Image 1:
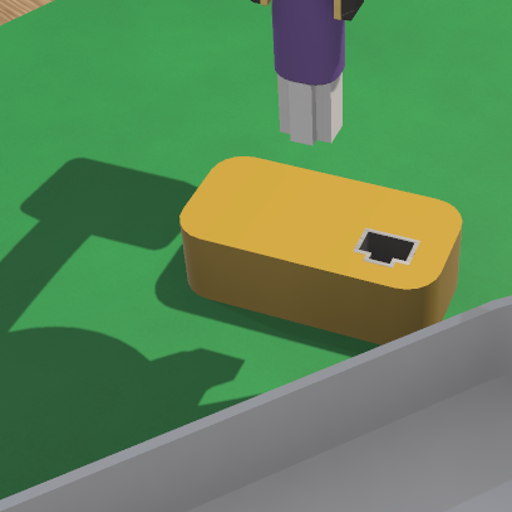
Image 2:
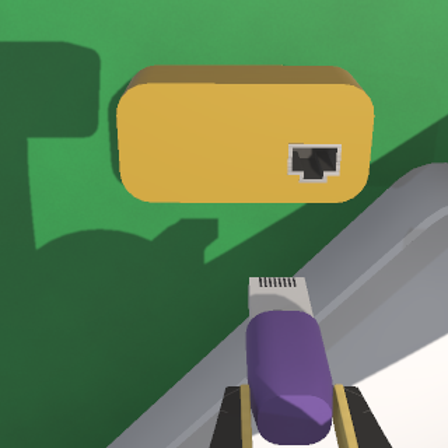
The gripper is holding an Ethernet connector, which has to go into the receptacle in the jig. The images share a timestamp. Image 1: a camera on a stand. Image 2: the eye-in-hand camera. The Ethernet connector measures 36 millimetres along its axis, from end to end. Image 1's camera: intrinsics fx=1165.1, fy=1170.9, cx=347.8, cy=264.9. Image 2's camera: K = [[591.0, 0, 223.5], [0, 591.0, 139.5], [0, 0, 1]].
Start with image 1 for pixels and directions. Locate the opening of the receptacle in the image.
(386, 246)
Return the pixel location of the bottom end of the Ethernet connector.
(311, 129)
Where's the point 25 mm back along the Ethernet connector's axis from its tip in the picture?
(308, 25)
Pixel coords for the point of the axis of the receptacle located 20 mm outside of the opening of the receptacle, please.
(388, 181)
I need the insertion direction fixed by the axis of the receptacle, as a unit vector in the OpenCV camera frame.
[0.01, 0.73, 0.68]
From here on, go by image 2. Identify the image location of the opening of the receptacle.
(314, 159)
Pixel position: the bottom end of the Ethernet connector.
(276, 289)
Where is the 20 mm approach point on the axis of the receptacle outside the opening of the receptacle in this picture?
(326, 192)
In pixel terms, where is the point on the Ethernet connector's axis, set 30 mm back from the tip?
(290, 394)
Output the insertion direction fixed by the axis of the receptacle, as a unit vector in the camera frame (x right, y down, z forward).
[0.00, -0.35, 0.94]
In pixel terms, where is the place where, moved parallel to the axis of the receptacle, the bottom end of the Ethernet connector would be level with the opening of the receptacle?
(264, 203)
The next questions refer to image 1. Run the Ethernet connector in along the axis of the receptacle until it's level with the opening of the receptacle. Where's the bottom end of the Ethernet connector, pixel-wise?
(316, 269)
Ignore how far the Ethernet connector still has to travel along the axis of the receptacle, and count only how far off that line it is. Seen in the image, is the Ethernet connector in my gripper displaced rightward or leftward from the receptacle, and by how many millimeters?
Leftward, 16.9 mm
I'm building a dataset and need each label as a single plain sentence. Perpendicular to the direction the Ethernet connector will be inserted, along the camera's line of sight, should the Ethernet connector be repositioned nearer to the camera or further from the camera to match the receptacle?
It should be repositioned further from the camera.
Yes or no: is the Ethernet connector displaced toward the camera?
Yes
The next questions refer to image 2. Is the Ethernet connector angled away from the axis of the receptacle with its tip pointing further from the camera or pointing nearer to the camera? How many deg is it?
Further, 1.3°
